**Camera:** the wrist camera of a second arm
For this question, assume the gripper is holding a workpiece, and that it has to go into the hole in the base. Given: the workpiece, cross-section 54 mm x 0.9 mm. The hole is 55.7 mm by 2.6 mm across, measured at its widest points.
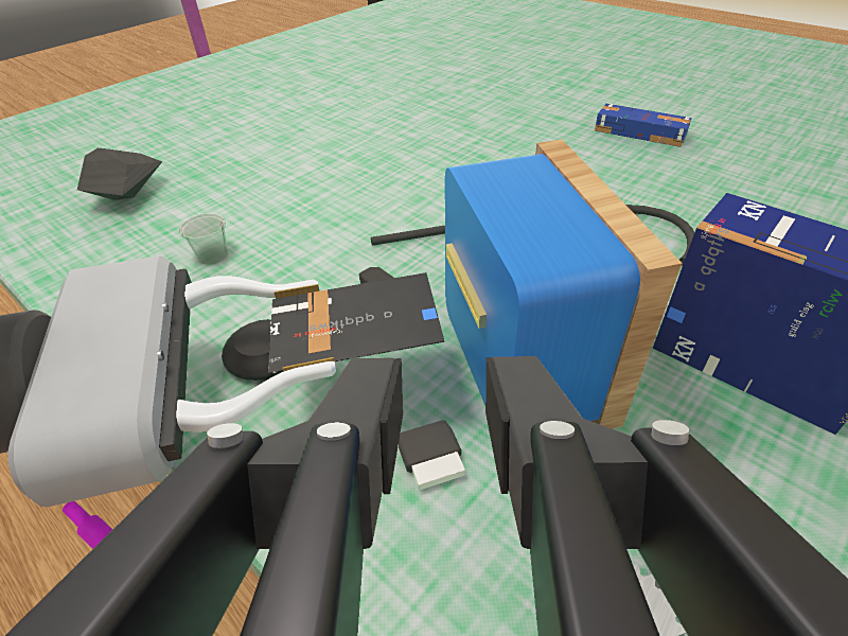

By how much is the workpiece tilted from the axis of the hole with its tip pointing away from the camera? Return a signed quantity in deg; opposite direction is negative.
-6
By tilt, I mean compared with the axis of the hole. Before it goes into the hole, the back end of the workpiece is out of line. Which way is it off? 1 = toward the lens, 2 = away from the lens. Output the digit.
2
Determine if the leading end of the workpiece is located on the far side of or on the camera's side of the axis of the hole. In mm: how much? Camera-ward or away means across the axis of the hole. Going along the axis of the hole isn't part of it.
Can't tell exactly from this view: somewhere between 10 mm to the camera's side and 0 mm. I'd look again from closer, or from another side.
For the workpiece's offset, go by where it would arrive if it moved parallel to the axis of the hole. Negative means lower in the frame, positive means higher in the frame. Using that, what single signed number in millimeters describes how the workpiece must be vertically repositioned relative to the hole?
+8 mm
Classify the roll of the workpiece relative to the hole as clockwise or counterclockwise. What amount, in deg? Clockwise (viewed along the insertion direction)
0°
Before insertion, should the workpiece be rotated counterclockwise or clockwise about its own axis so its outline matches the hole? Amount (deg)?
0°
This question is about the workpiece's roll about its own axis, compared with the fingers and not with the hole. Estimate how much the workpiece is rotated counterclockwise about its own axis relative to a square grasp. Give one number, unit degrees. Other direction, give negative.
0
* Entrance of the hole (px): [461, 283]
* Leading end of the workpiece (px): [435, 304]
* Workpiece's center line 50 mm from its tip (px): [339, 321]
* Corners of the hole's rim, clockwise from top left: [447, 251], [477, 316], [477, 320], [447, 255]
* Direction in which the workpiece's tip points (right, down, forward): [0.98, -0.18, 0.05]
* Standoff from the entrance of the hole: 17 mm
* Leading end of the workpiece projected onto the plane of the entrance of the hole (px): [465, 299]
